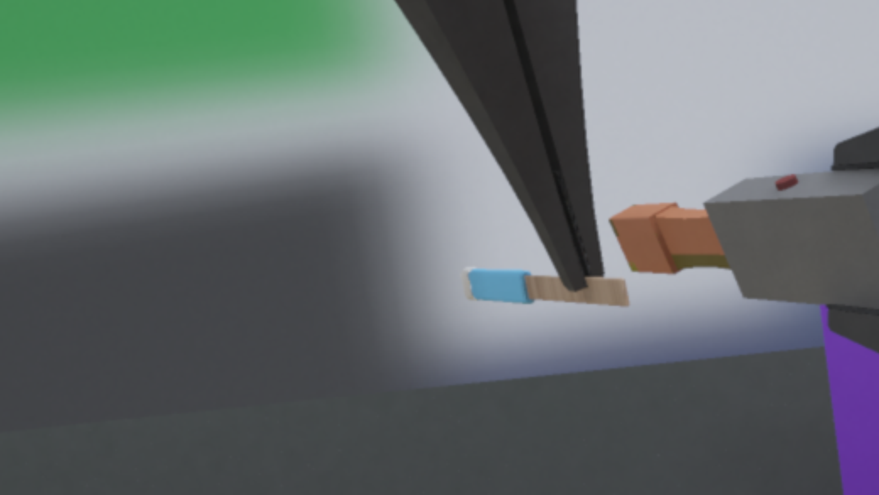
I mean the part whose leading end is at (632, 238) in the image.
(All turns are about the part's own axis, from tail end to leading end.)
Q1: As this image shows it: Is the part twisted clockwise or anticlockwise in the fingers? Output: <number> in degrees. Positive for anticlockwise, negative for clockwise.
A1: 28

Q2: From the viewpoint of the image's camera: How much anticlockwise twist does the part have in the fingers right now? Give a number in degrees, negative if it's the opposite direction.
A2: 28

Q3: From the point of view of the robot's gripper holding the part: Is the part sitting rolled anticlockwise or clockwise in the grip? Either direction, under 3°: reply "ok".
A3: Anticlockwise
